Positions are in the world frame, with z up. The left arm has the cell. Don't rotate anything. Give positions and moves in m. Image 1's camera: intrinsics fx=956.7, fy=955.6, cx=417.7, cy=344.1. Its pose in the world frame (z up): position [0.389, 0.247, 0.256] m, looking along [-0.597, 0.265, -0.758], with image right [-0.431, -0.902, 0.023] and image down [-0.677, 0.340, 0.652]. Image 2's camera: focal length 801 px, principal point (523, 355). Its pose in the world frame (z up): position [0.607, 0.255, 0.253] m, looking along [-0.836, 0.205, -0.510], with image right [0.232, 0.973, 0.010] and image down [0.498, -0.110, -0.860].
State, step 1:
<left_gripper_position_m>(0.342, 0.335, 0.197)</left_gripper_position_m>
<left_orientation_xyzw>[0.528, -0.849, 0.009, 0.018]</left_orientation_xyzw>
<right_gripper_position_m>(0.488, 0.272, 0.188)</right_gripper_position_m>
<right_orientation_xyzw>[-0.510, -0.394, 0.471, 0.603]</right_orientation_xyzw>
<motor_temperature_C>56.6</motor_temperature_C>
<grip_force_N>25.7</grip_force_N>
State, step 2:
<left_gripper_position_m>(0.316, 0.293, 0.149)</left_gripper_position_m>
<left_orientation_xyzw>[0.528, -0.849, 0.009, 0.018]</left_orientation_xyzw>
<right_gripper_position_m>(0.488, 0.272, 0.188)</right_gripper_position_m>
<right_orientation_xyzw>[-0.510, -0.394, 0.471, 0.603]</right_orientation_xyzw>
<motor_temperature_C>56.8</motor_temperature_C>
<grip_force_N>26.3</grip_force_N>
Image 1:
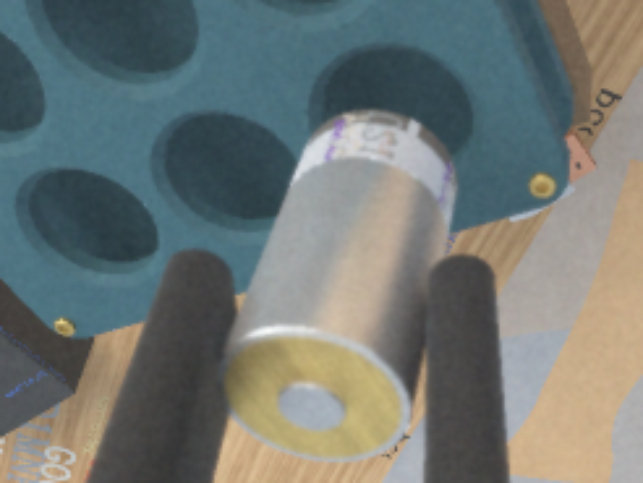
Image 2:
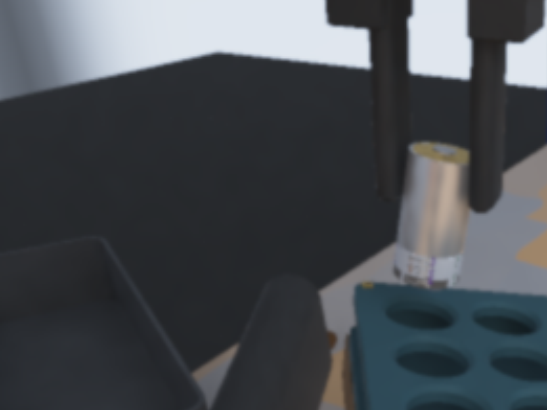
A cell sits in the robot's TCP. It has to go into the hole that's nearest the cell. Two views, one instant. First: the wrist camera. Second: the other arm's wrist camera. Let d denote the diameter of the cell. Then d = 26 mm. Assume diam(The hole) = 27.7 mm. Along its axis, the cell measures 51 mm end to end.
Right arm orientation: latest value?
[-0.510, -0.394, 0.471, 0.603]

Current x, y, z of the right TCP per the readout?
(0.488, 0.272, 0.188)

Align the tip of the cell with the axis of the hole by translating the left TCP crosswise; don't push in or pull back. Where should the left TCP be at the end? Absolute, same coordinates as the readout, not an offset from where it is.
(0.316, 0.293, 0.149)

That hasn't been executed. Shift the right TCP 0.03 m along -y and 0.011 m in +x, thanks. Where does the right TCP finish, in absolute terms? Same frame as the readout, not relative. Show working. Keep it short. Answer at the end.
Now at (0.488, 0.272, 0.188)
Move by (0.011, -0.030, 0.000)
x: 0.488 + 0.011 = 0.499
y: 0.272 - 0.030 = 0.242
z: 0.188 + 0.000 = 0.188
=> (0.499, 0.242, 0.188)
